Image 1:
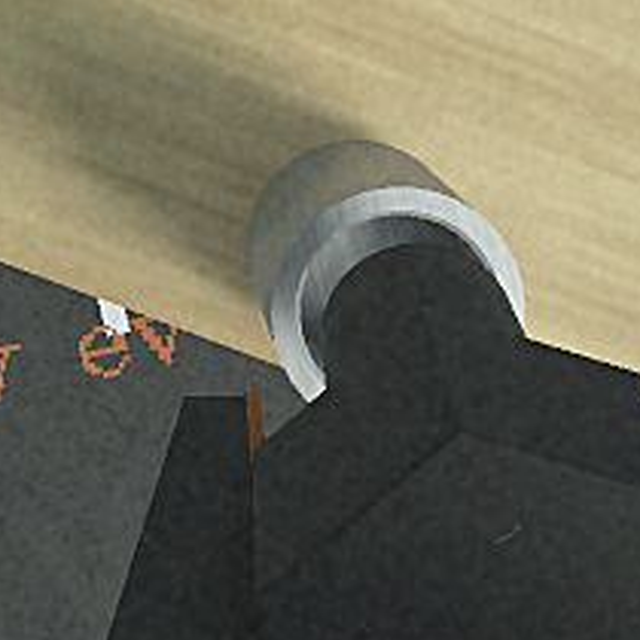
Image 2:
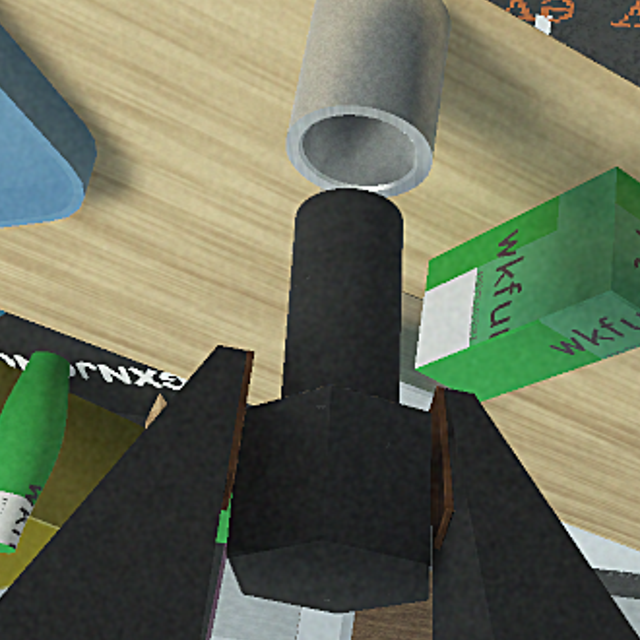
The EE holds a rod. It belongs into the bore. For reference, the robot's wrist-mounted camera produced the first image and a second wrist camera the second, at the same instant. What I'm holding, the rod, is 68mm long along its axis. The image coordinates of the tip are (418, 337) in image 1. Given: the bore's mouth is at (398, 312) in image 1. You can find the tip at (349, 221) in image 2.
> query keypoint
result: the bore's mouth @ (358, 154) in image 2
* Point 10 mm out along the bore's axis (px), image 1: (415, 336)
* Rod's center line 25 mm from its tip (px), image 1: (444, 429)
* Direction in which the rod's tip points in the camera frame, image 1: [0.07, -0.15, 0.99]
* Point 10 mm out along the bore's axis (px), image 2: (350, 198)
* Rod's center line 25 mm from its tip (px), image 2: (343, 338)
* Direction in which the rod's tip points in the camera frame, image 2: [0.07, -0.87, 0.49]
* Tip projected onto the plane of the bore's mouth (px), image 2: (360, 158)
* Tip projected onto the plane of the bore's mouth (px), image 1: (393, 302)

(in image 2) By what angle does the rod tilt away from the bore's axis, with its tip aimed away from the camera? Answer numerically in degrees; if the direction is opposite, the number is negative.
3

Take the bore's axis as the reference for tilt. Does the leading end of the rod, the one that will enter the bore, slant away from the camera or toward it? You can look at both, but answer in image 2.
away

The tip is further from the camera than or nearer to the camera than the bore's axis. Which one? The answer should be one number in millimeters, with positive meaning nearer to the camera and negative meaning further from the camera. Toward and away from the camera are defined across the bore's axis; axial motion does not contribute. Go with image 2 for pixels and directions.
-1

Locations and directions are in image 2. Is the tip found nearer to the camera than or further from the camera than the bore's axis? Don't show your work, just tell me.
Further

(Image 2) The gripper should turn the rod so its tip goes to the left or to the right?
So the tip goes to the right.

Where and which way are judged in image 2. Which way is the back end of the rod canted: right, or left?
It's canted right.

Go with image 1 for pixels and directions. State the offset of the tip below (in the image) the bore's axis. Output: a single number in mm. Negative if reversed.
-1

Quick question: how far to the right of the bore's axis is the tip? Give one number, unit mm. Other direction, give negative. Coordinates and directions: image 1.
-1
